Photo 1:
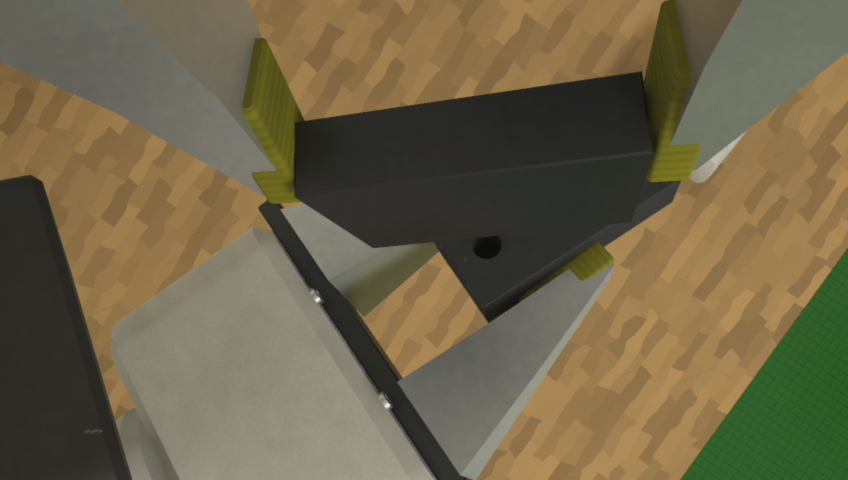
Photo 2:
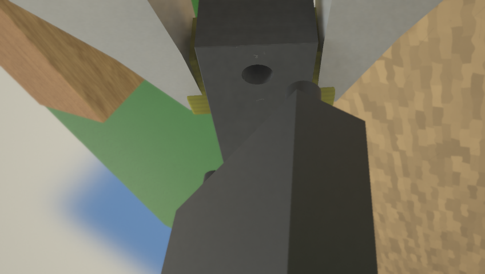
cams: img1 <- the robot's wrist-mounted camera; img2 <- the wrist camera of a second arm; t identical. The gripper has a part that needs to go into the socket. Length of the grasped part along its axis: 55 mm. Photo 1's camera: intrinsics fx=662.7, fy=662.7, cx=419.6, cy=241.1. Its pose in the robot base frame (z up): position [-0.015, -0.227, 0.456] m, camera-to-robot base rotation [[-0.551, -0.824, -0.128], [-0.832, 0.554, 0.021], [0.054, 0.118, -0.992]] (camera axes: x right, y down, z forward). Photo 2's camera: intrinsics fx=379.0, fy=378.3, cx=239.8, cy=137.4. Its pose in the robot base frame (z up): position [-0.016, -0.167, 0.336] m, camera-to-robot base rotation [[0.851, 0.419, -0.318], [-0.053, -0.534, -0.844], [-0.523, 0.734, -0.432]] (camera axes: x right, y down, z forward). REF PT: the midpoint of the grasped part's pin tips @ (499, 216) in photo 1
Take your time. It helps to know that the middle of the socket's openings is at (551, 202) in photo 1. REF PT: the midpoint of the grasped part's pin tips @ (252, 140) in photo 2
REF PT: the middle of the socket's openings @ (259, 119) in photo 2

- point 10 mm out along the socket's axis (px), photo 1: (551, 186)
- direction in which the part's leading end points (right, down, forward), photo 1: [0.23, 0.20, 0.95]
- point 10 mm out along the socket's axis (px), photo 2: (259, 149)
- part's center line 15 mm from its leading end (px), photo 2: (245, 198)
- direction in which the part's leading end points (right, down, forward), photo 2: [0.12, -0.81, 0.57]
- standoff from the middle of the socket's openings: 15.8 mm
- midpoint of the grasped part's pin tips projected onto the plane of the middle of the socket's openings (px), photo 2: (252, 86)
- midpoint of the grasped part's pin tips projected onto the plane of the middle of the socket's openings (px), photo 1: (503, 240)

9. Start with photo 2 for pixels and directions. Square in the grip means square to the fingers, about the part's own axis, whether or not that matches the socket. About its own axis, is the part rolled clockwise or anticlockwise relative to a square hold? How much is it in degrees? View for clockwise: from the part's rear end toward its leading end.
2° anticlockwise

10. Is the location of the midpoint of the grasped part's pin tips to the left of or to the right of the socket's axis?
left

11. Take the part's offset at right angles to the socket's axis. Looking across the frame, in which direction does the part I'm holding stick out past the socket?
To the left.

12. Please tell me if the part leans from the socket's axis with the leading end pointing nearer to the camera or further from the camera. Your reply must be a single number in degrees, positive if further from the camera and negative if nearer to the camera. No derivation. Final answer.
7

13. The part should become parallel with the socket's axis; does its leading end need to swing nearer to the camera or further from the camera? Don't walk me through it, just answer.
nearer

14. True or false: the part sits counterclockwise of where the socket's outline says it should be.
False.

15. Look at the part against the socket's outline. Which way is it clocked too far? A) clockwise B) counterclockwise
A

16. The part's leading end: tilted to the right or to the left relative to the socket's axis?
right

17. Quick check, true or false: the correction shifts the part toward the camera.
False

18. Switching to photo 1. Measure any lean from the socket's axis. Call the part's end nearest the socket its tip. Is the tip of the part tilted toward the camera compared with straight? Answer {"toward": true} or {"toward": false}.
{"toward": false}

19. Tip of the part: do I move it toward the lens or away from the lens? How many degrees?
Toward the lens, 9°
